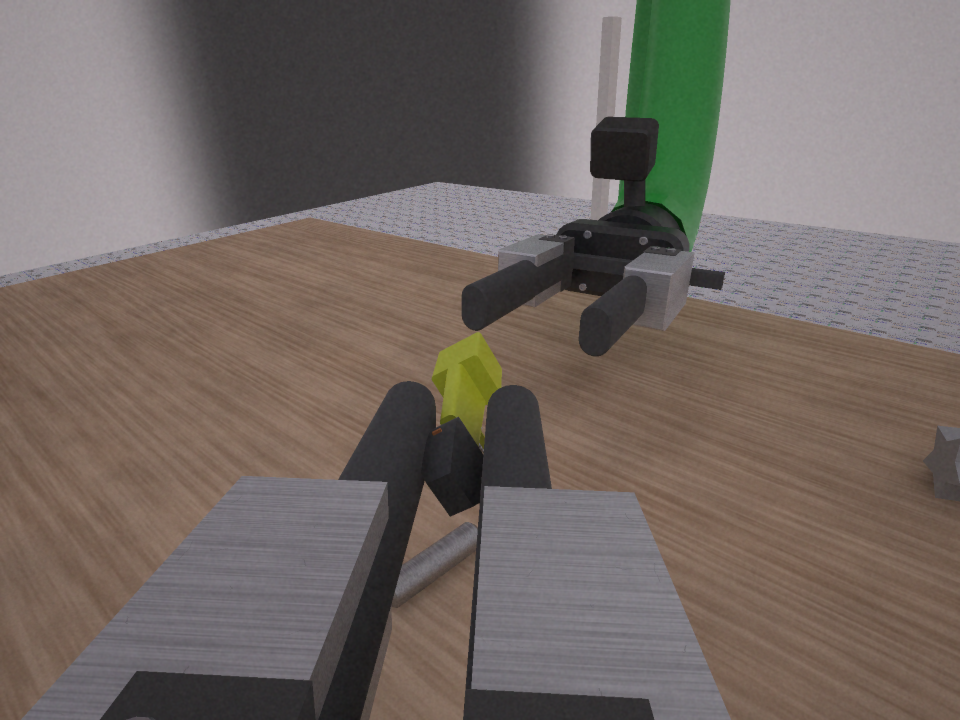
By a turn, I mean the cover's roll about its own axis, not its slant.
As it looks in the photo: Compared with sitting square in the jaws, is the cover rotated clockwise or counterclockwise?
counterclockwise
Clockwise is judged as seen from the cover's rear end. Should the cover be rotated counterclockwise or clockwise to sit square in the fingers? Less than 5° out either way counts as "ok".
clockwise
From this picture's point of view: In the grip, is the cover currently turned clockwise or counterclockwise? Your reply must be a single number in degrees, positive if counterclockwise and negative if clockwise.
31
